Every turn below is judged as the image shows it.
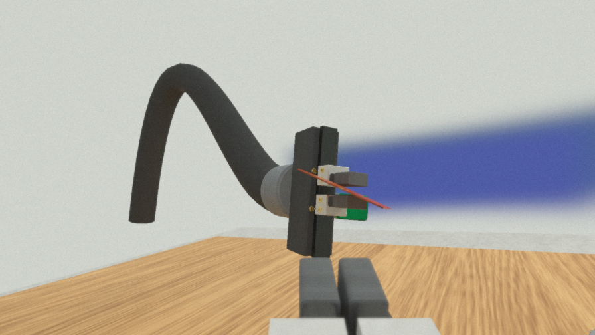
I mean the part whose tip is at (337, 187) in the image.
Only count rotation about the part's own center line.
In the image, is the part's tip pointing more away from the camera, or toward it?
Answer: Toward
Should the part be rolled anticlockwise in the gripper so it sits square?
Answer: Yes
